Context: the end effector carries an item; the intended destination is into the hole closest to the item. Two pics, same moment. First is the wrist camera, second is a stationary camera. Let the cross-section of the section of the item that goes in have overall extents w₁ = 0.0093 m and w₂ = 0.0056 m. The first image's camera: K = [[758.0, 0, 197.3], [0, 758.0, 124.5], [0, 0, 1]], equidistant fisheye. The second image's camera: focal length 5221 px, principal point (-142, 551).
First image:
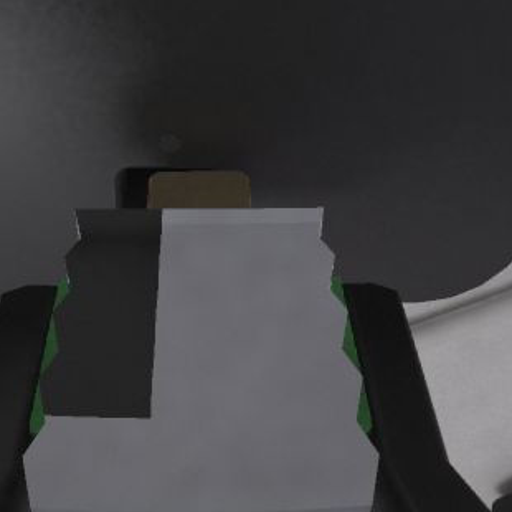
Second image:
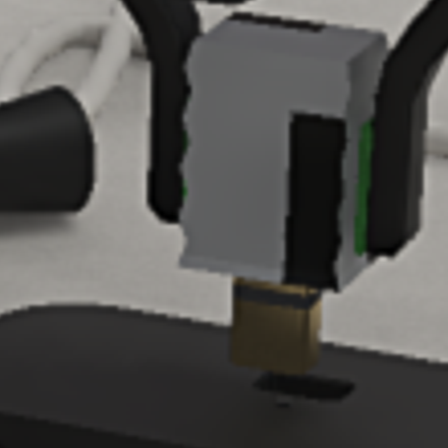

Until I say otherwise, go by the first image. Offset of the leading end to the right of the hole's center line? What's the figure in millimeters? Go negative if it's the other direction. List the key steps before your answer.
Leading end at (199, 194), hole at (170, 197)
Gap along the axis ≈ 3.0 mm
Pushed straight in, it lands at (199, 177)
Its miss has a component of 28.4 px right
Scale that way ≈ 10.12 px/mm
Offset = 28.4 / 10.12 = 2.8 mm
Final answer: +2.8
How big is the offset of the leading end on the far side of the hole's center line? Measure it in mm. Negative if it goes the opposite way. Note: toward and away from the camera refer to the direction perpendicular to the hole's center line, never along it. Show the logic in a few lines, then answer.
The first image: leading end at (199, 194), hole at (170, 197)
The second image: leading end at (274, 362), hole at (304, 385)
Let g be the gap along the axis, d the offset away from the first image's camera, and s the offset to the right in the first image
s ≈ 2.8 mm
In the first image it looks -0.4 mm out along the axis: 0.57 g + 0.82 d - 0.03 s = -0.4
In the second image it looks 2.4 mm out along the axis: 0.94 g + 0.33 d + 0.12 s = 2.4
Solving: g = 3.1 mm, d = -2.5 mm
Final answer: -2.5
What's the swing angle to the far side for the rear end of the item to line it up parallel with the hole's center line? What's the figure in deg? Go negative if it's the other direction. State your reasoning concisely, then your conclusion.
Leading end at (199, 194)
30 mm back along its center line: (200, 457)
If it were straight, that would be at (200, 457)
The difference has a component of 0.0 px to the far side
At about 8.85 px/mm, that's 0.0 / 8.85 = 0.0 mm
Its rear end leans asin(0.0 / 30) = 0° that way
Final answer: 0
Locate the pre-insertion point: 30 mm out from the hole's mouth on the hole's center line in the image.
(158, 442)
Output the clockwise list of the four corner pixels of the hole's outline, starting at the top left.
(118, 169), (221, 171), (219, 223), (121, 222)
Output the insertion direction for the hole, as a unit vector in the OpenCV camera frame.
[0.00, -0.49, 0.87]
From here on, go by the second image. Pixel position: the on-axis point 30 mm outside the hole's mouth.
(317, 131)
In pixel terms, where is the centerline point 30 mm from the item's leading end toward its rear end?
(286, 107)
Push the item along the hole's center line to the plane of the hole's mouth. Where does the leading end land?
(272, 388)
